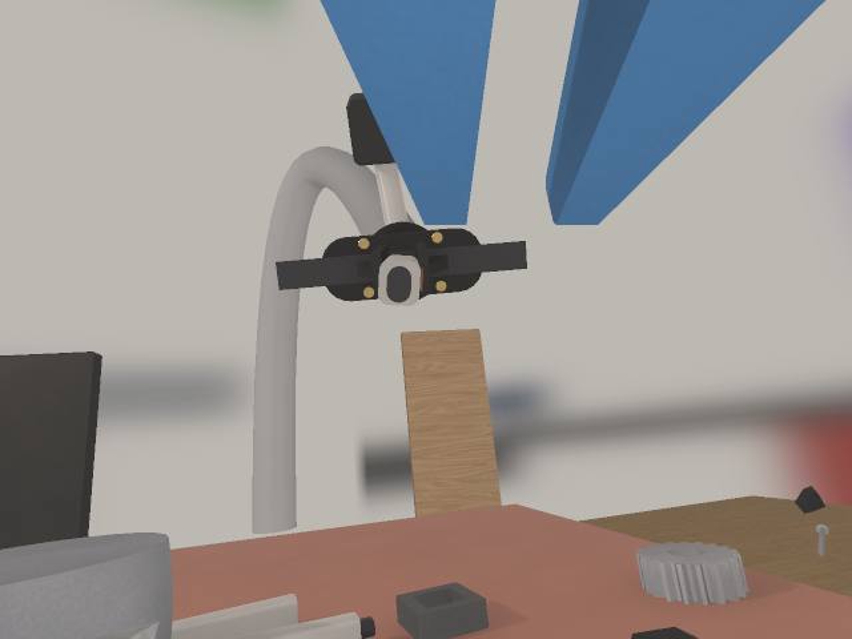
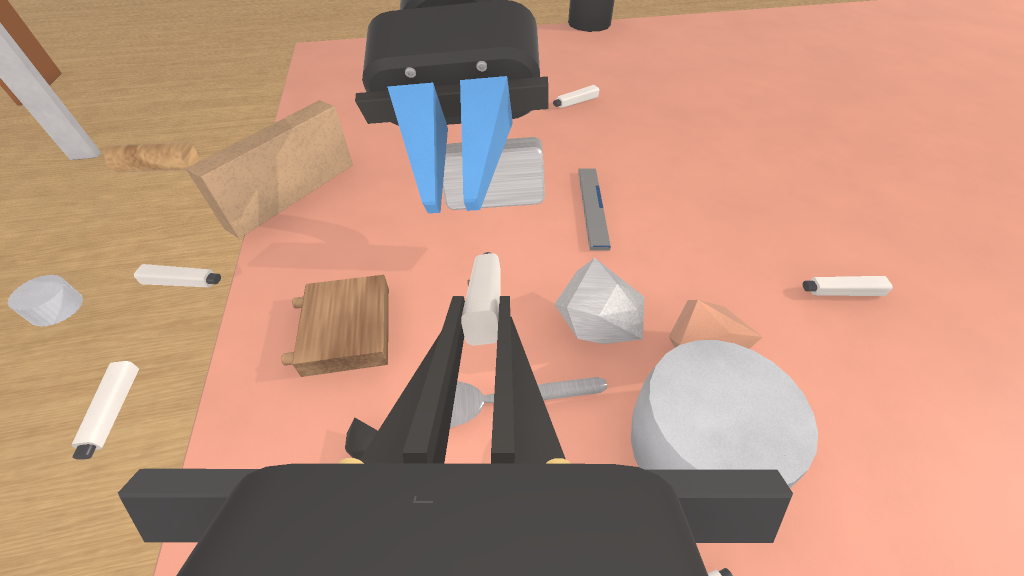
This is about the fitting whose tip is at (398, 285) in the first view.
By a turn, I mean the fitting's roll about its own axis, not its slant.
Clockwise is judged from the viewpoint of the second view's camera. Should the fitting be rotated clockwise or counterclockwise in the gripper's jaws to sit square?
clockwise
